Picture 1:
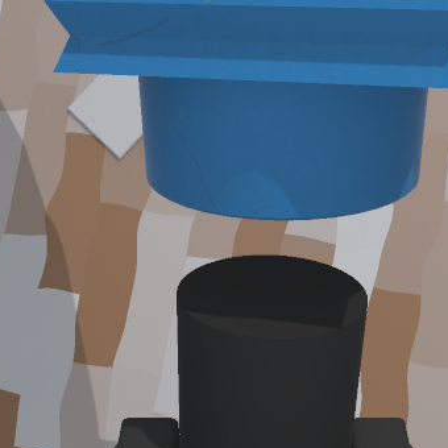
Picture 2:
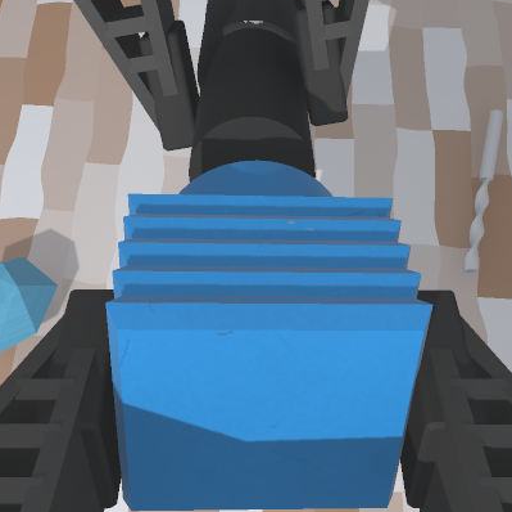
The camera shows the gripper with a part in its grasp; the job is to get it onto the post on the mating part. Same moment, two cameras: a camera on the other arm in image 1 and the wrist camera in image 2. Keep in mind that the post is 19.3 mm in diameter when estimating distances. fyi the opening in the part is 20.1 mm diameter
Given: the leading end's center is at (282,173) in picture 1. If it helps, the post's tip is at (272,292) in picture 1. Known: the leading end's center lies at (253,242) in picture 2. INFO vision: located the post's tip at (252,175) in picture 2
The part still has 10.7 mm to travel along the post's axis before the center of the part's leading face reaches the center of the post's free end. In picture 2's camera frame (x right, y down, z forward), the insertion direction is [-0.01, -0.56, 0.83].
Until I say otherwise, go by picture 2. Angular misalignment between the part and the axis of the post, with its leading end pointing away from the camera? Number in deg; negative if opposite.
+0.6
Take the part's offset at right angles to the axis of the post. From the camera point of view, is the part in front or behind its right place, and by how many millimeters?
Behind, 5 mm
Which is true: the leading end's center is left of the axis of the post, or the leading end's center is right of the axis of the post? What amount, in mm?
0 mm
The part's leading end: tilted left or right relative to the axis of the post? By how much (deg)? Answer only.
left, 2.1°
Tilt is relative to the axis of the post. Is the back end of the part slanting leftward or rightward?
It slants rightward.
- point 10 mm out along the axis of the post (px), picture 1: (276,196)
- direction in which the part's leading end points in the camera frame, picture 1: [0.00, 0.86, 0.51]
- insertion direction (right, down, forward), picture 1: [-0.04, 0.86, 0.50]
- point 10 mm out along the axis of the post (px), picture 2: (252,209)
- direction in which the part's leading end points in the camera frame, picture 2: [-0.05, -0.55, 0.83]
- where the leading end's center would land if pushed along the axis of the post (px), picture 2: (253,204)
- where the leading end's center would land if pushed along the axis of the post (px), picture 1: (277,271)
